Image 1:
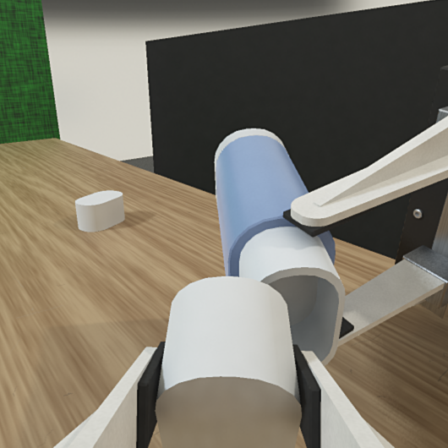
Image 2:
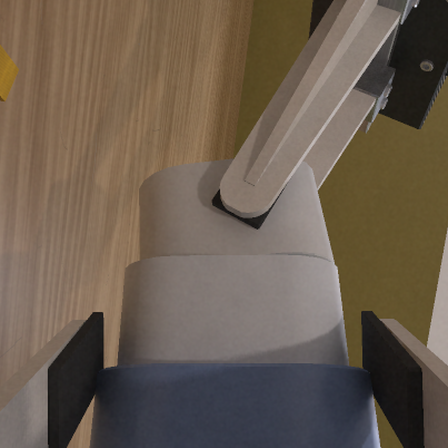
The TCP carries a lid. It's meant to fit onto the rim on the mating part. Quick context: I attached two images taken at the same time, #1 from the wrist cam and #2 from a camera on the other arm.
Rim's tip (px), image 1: (294, 327)
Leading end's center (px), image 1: (228, 336)
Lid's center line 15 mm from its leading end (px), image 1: (228, 382)
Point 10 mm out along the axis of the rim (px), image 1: (301, 353)
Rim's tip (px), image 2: (230, 274)
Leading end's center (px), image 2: (237, 282)
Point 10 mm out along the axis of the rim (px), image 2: (229, 233)
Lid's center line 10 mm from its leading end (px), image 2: (233, 248)
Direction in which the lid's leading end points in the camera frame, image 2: [0.08, 0.80, -0.59]
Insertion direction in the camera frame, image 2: [0.00, 0.86, -0.51]
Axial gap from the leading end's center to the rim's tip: 3 mm
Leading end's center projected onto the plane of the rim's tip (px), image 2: (238, 295)
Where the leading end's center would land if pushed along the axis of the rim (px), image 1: (227, 328)

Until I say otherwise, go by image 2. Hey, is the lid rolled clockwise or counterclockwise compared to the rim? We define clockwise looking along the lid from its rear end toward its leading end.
Clockwise

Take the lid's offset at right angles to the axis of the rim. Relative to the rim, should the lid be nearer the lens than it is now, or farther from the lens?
Nearer

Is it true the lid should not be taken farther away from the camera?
Yes

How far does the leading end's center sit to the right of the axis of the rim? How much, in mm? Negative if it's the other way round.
2

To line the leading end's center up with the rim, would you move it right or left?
Left

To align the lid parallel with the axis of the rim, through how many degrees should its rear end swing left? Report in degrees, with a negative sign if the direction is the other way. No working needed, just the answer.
-5.4

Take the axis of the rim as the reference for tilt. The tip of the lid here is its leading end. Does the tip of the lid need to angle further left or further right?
Further left

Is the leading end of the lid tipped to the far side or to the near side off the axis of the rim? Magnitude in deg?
5.4 degrees to the near side

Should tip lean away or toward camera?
away

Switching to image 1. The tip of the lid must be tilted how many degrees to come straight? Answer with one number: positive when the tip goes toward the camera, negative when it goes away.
-4.4°

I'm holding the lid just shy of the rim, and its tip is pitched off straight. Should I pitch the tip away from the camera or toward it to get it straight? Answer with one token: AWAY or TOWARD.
AWAY
